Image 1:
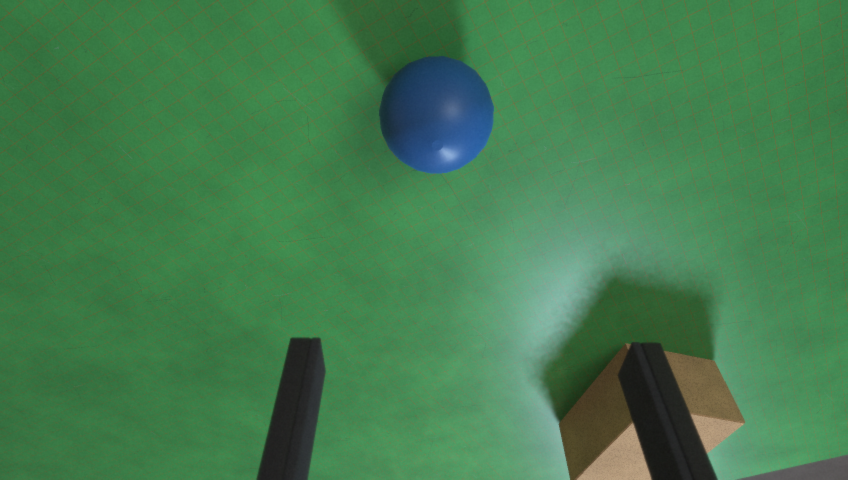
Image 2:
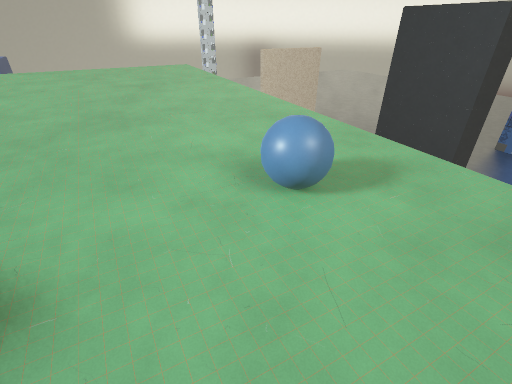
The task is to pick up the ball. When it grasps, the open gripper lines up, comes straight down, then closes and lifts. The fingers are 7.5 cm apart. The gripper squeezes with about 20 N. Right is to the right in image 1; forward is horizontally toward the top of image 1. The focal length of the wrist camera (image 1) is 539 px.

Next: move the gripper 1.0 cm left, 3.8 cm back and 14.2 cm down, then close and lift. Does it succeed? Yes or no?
No

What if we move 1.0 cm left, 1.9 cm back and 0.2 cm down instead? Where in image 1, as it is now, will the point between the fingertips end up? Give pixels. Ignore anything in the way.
(433, 394)

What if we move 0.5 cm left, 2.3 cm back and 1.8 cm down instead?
(449, 354)
